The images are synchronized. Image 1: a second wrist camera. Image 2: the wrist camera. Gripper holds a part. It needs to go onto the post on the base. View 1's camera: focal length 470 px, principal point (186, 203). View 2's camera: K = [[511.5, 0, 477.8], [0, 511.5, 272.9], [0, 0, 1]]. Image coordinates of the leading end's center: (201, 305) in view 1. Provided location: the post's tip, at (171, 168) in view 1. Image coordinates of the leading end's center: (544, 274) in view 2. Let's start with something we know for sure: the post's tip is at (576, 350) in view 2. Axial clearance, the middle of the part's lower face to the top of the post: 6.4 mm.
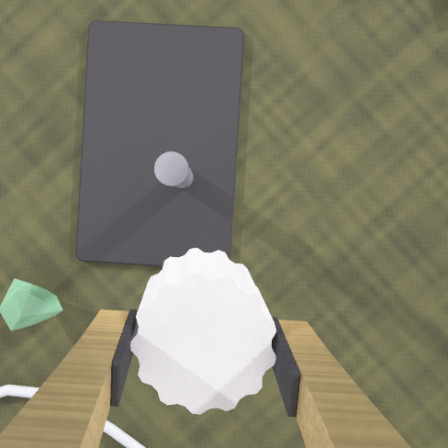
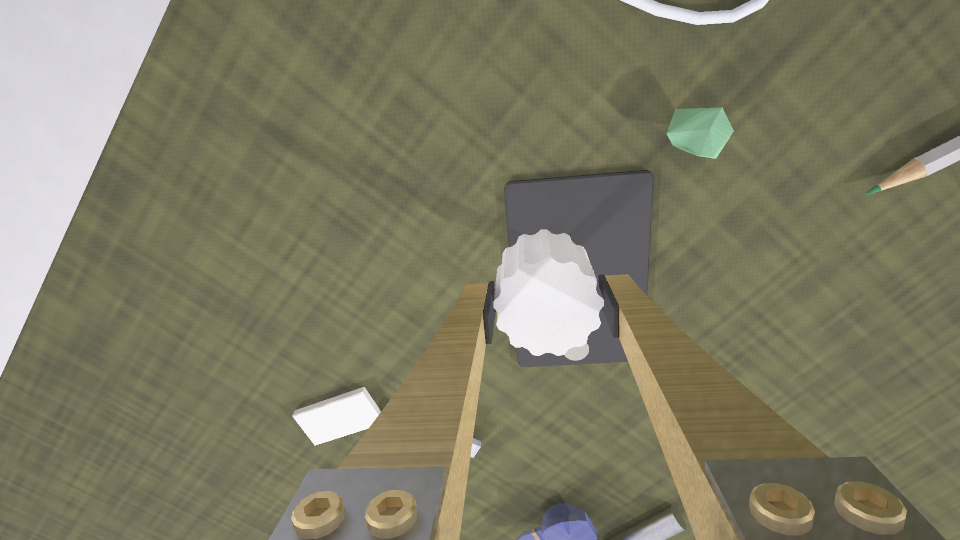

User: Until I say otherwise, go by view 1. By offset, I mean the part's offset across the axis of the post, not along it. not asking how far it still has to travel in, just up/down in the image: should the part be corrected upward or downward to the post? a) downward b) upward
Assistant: b
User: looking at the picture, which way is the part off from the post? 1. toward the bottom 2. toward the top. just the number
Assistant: 1
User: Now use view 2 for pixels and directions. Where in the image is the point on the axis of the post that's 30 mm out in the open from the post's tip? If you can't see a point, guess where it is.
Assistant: (590, 415)
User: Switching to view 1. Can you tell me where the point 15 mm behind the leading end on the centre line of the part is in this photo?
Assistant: (203, 330)
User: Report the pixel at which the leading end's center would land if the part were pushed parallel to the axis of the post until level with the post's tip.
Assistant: (201, 298)
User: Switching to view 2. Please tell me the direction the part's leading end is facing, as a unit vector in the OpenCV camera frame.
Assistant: [0.08, -0.37, 0.92]
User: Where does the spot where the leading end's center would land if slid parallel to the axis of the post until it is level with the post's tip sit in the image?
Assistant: (542, 264)
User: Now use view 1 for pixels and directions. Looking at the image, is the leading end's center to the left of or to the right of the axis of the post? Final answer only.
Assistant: Right
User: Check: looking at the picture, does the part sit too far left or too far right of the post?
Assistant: Too far right
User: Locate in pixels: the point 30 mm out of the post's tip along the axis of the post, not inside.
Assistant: (160, 160)
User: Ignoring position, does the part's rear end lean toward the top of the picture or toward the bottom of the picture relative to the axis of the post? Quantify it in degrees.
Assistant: 5° down
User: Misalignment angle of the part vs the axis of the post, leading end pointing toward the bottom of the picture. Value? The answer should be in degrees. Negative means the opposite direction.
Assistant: -5
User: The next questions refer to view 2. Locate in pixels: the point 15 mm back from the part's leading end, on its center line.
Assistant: (546, 296)
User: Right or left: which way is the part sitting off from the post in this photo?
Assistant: left
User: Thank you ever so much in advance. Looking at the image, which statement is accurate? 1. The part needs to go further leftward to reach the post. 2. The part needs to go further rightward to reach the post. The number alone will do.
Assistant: 2
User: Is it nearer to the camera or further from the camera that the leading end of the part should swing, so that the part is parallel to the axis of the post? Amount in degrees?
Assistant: 5° nearer
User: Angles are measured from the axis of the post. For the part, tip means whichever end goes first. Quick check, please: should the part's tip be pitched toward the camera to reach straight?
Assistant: Yes
